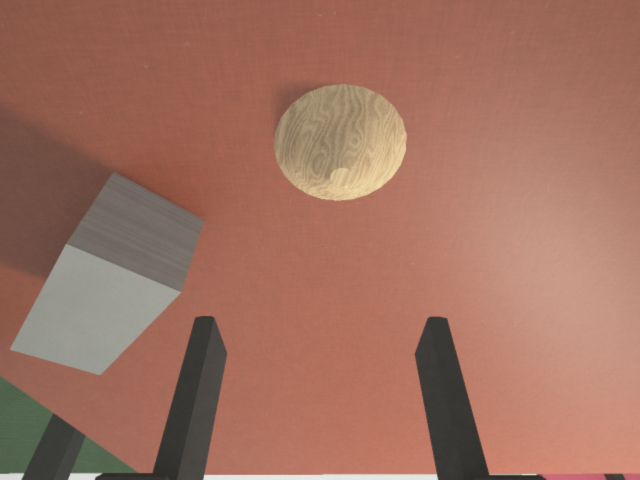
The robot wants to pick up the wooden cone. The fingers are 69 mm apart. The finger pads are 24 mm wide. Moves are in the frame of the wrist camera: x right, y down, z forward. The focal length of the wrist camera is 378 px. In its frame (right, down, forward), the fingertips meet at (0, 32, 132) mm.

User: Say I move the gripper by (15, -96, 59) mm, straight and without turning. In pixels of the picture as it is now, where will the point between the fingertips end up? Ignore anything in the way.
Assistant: (349, 114)

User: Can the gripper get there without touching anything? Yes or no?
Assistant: Yes
